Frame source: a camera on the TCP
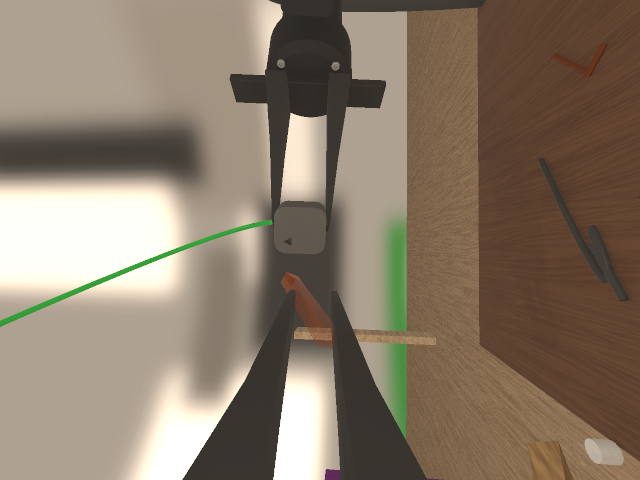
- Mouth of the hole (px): (288, 241)
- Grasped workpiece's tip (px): (286, 274)
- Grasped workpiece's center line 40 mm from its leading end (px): (319, 324)
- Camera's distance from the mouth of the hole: 14.6 cm
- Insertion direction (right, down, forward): [-0.01, -0.32, 0.95]
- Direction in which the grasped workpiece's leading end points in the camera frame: [-0.38, -0.31, 0.87]
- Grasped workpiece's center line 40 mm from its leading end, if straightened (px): (273, 328)
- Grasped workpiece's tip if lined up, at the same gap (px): (284, 255)
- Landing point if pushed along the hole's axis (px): (290, 258)
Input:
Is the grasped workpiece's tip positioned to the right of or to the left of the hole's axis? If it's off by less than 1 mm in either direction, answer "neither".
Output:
Right
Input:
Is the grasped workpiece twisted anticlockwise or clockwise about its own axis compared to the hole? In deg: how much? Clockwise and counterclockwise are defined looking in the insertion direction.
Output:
Unclear from this view: somewhere between 47.0° clockwise and 15.0° clockwise. I'd look again from closer, or from another side.
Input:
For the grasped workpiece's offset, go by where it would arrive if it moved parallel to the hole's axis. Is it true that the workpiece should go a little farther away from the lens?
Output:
No
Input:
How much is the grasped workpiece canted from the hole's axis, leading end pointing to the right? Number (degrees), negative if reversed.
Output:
-21.1
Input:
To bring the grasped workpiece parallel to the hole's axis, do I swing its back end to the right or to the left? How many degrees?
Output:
Left, 21.1°
